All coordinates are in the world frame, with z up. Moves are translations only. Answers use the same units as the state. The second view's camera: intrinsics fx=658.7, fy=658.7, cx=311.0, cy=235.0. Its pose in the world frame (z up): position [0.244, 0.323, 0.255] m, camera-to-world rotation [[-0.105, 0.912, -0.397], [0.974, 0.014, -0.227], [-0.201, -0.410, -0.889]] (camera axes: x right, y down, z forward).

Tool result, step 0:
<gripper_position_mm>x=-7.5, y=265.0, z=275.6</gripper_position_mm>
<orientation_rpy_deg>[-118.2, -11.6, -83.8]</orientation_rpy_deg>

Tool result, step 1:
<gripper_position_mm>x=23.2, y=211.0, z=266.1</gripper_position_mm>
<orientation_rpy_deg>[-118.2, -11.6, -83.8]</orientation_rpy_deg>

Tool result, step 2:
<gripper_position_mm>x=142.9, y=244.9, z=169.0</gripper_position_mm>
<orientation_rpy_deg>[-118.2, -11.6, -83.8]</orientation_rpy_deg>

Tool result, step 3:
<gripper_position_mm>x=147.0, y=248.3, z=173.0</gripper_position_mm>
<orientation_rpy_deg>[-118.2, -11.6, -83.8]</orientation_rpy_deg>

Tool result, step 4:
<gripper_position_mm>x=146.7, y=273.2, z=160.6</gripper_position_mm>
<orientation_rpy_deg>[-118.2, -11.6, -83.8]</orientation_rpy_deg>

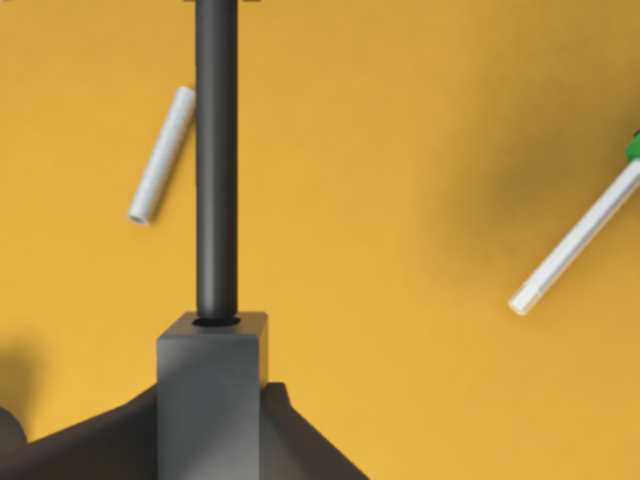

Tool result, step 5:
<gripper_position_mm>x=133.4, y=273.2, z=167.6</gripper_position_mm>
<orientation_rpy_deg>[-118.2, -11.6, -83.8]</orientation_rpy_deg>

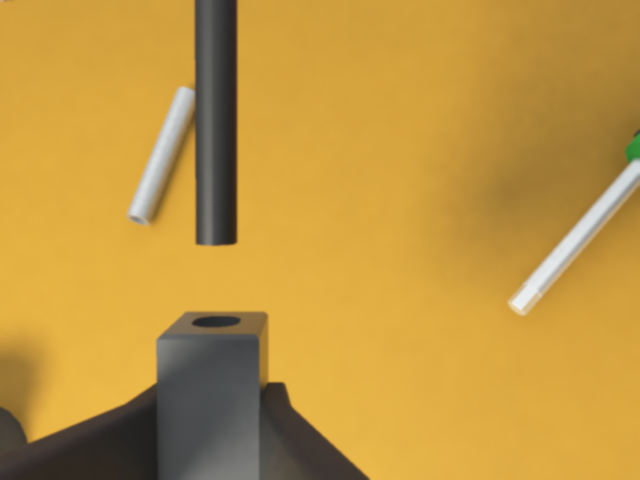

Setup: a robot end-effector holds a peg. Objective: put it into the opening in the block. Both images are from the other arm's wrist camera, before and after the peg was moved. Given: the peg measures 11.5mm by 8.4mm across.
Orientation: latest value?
[-118.2, -11.6, -83.8]

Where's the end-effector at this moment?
x=133.4, y=273.2, z=167.6

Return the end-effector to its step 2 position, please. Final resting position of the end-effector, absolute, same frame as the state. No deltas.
x=142.9, y=244.9, z=169.0
